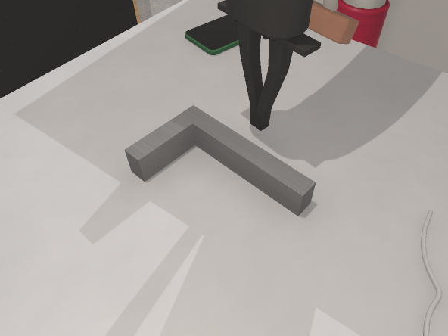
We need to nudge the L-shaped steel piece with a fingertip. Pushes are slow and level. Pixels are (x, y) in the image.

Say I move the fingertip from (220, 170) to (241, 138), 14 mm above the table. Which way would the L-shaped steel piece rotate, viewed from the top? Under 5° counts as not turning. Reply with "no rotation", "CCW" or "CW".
CCW
